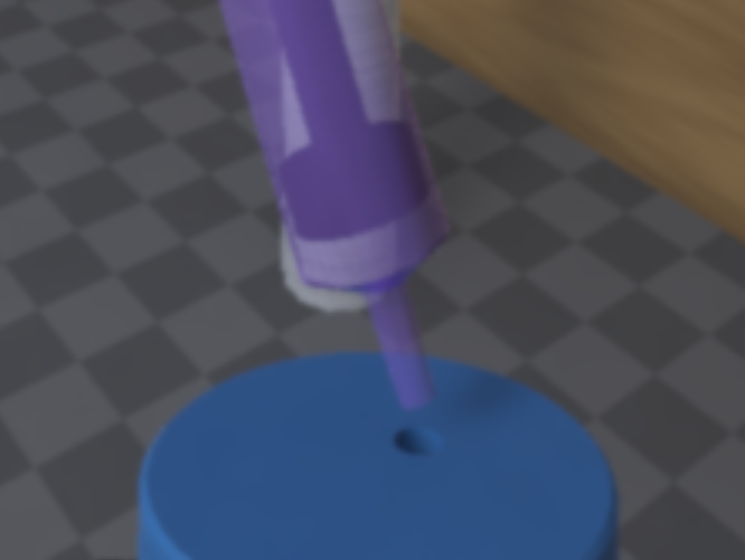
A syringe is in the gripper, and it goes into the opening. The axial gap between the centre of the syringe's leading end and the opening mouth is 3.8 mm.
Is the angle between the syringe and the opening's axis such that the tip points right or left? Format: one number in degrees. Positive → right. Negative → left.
17.7

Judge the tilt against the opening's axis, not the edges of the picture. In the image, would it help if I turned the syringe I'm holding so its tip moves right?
No

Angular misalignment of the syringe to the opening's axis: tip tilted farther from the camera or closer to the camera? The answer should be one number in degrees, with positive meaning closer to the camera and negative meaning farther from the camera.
2.1

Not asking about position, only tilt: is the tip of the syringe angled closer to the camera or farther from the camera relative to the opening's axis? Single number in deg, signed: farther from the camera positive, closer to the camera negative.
-2.1
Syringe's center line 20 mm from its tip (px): (354,183)
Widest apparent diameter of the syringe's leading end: 37 px
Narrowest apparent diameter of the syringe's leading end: 16 px
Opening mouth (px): (418,440)
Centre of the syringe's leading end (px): (418,398)
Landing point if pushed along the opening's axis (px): (417,441)
